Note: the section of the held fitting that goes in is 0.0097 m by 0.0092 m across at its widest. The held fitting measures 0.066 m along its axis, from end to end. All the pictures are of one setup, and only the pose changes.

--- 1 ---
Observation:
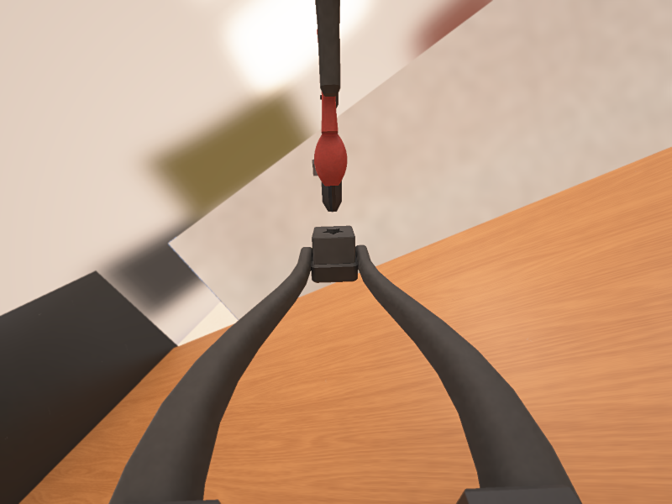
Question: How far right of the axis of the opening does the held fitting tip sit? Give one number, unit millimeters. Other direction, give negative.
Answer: 0.0
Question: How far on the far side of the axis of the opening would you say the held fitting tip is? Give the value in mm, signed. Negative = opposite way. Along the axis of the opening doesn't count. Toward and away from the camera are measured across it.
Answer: 0.0
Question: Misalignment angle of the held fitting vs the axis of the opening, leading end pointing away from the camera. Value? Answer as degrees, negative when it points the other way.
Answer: 0
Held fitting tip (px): (332, 211)
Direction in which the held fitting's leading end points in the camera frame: [0.03, 0.92, 0.38]
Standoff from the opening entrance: 10.4 mm

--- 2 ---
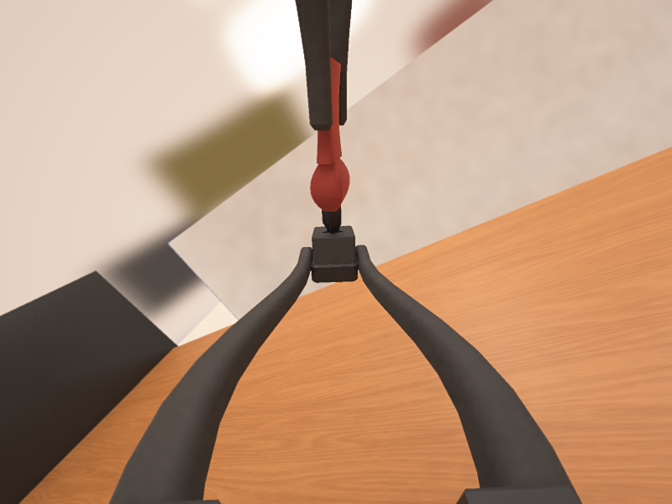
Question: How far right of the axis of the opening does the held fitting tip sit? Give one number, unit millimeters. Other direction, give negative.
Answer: -0.1
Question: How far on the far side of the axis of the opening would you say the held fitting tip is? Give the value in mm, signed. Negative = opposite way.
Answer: -1.9
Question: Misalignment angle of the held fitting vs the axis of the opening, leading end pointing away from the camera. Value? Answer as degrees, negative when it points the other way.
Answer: +11
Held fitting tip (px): (333, 231)
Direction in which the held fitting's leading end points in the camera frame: [0.03, 0.83, 0.55]
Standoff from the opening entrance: 0.6 mm

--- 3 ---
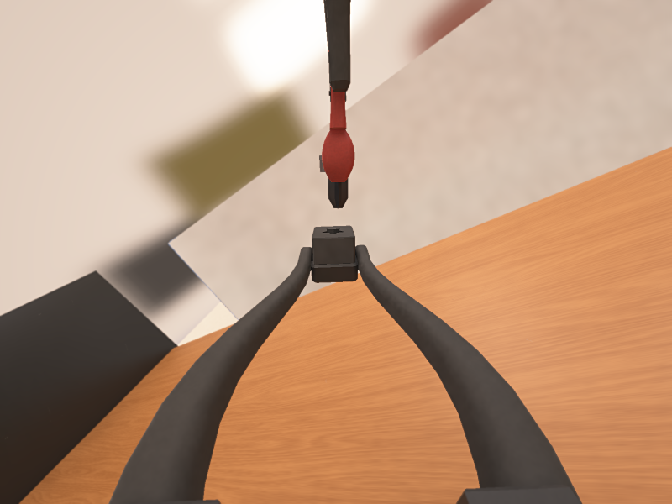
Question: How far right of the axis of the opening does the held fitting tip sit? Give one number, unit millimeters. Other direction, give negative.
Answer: +2.9
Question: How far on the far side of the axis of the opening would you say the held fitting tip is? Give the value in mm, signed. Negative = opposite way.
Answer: +1.1
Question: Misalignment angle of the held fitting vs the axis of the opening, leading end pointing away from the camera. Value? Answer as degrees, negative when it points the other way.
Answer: 0
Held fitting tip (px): (338, 207)
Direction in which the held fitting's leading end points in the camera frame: [0.01, 0.92, 0.39]
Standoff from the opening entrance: 11.8 mm

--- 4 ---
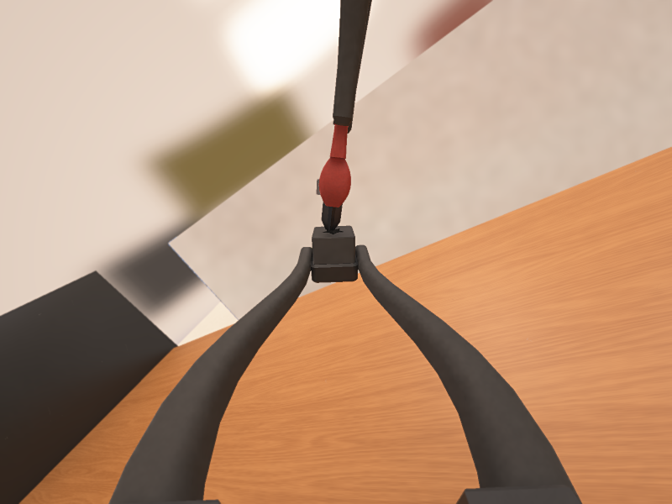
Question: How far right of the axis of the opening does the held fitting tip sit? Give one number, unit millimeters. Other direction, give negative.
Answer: -1.7
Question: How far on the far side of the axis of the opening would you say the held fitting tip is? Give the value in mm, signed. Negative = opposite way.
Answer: 0.0
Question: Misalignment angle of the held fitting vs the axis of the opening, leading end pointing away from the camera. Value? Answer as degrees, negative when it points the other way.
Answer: 0
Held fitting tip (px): (329, 229)
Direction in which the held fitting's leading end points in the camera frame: [-0.12, 0.92, 0.38]
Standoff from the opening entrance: 0.9 mm

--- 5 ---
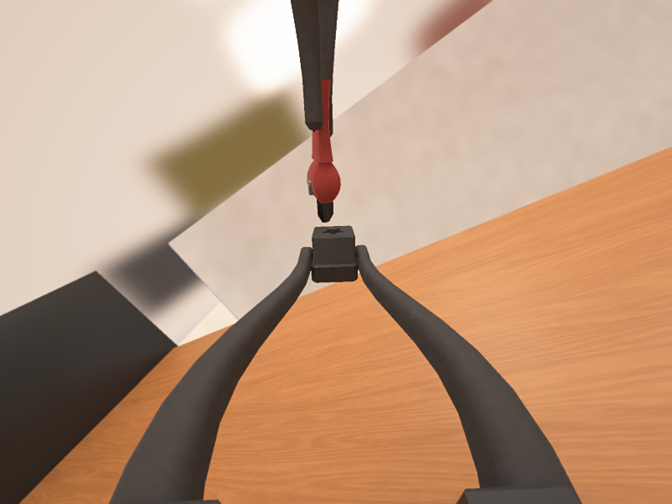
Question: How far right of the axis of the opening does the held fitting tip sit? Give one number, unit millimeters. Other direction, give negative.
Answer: -4.0
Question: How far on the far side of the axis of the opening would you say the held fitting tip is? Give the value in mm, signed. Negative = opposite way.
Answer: +20.3
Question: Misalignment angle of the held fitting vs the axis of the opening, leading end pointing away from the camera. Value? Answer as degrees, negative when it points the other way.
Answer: +8
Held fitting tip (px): (325, 221)
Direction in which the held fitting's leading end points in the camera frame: [0.03, 0.86, 0.50]
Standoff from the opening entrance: 0.4 mm

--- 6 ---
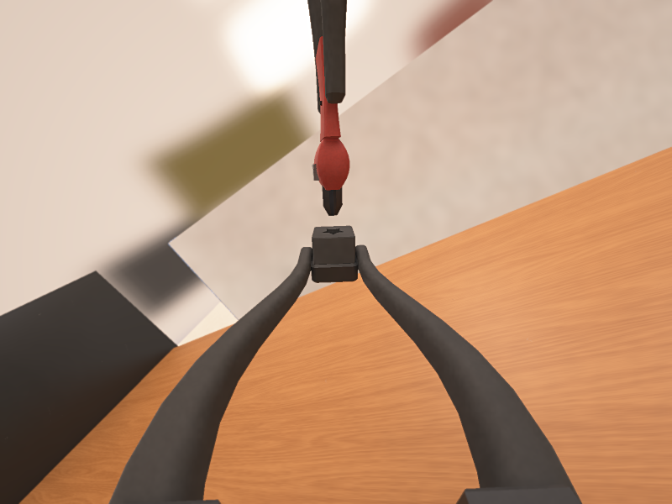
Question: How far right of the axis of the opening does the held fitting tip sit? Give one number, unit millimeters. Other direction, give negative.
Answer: +0.1
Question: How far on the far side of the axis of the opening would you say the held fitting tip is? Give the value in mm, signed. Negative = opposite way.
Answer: 0.0
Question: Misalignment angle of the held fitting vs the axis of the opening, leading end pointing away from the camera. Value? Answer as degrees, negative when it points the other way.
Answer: -1
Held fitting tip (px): (332, 215)
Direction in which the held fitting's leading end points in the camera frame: [0.03, 0.93, 0.37]
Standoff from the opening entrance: 8.4 mm

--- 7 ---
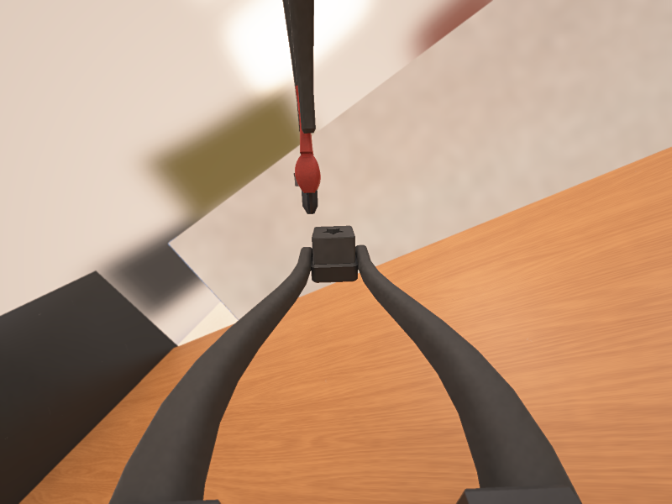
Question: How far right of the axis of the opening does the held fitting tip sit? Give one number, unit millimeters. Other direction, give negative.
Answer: -12.1
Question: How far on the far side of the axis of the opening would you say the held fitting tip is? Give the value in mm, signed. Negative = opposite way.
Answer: +29.6
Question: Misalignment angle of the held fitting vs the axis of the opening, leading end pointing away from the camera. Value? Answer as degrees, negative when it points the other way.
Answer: -10
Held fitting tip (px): (311, 214)
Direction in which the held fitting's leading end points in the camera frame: [0.04, 0.97, 0.22]
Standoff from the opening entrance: 3.5 mm
